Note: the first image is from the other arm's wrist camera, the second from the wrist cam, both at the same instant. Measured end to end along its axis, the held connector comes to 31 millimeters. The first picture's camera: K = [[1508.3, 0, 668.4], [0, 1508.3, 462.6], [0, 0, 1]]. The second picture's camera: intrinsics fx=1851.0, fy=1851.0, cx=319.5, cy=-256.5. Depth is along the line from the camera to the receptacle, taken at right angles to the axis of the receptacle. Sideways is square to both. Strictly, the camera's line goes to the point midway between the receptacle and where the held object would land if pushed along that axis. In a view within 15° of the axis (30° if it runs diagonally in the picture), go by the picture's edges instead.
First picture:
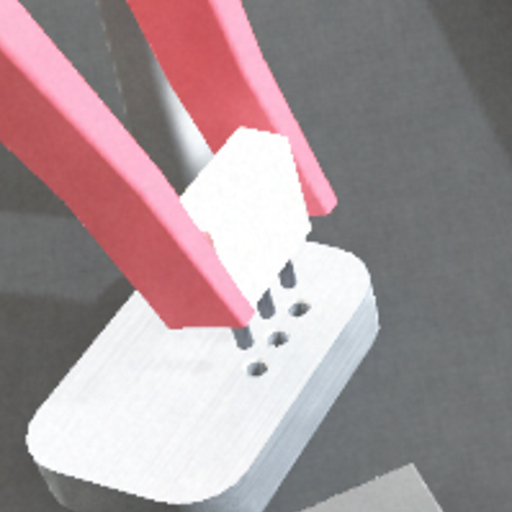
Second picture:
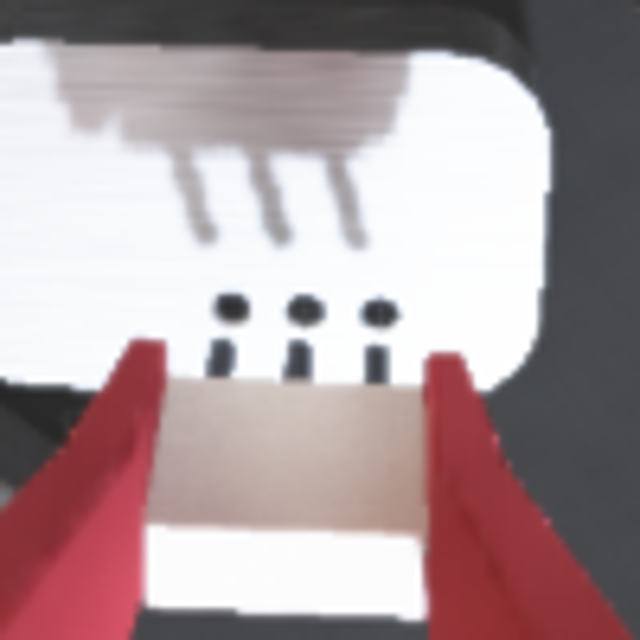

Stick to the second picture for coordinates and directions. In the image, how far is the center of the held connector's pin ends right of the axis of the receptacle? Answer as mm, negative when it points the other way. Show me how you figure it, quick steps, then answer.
Leading end at [299, 350], receptacle at [305, 312]
Gap along the axis ≈ 6.6 mm
Pushed straight in, it lands at [301, 312]
Its miss has a component of 3.6 px left
Scale that way ≈ 9.3 px/mm
Offset = 3.6 / 9.3 = 0.4 mm
=> -0.4
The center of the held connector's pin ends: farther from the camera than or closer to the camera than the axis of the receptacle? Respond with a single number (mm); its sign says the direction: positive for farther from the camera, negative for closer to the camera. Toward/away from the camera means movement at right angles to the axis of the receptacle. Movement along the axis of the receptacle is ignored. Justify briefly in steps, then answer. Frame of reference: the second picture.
The second picture: leading end at [299, 350], receptacle at [305, 312]
The first picture: leading end at [267, 312], receptacle at [276, 337]
Let g be the gap along the axis, d the offset away from the second picture's camera, and s the offset to the right in the second picture
s ≈ -0.4 mm
In the second picture it looks 3.8 mm out along the axis: 0.58 g + 0.81 d = 3.8
In the first picture it looks 4.6 mm out along the axis: 0.72 g - 0.47 d + 0.51 s = 4.6
Solving: g = 6.6 mm, d = -0.1 mm
=> -0.1
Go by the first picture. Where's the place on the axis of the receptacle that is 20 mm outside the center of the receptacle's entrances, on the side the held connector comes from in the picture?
[251, 256]
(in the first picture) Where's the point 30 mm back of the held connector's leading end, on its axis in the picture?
[227, 182]
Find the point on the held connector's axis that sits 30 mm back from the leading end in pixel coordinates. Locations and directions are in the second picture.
[285, 561]
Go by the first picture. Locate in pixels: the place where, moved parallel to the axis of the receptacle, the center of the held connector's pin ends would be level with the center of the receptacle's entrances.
[275, 338]
